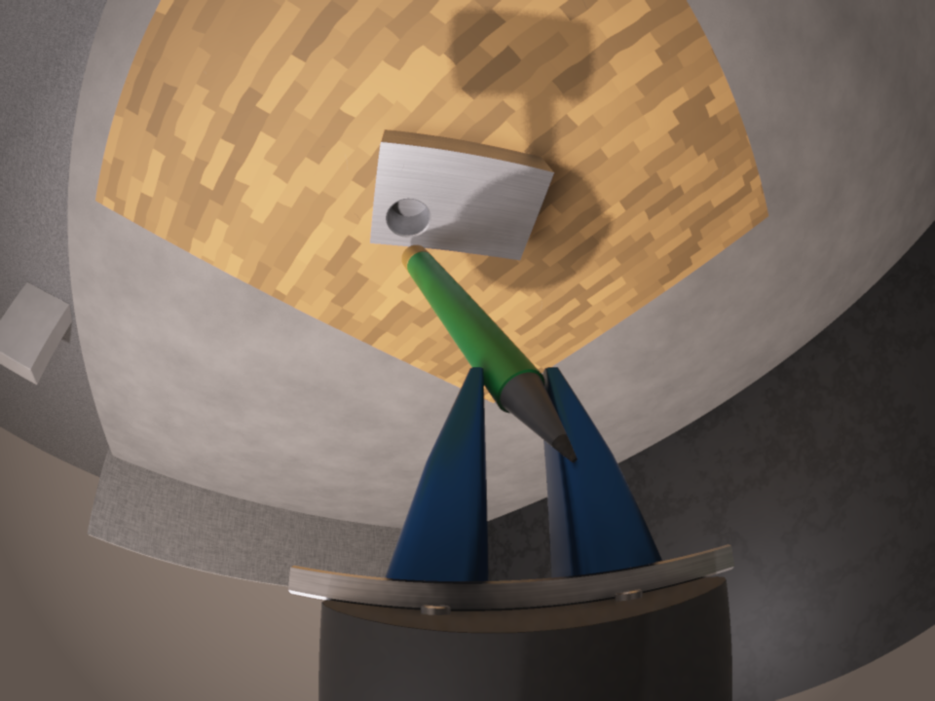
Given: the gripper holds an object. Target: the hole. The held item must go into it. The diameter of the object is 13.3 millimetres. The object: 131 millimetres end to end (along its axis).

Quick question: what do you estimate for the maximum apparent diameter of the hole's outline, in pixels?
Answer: 42
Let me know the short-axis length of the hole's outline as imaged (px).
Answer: 36
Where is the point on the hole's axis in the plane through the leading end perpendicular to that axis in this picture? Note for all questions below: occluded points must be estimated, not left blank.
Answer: (408, 234)
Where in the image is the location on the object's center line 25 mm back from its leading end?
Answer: (428, 274)
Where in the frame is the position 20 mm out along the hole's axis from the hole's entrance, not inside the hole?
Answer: (408, 239)
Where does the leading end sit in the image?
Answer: (414, 257)
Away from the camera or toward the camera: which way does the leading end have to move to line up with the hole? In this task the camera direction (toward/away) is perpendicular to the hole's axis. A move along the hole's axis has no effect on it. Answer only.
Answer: Toward
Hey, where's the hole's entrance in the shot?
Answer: (408, 218)
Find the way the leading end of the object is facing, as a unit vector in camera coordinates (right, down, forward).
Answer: [-0.36, -0.51, 0.78]
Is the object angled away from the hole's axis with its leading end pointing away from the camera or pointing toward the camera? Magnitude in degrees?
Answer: 17° away
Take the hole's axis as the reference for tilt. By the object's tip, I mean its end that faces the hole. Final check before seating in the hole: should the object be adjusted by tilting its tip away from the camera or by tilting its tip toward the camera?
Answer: It should be adjusted by tilting its tip 17° toward the camera.
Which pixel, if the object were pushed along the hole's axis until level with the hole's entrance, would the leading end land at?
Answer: (414, 240)
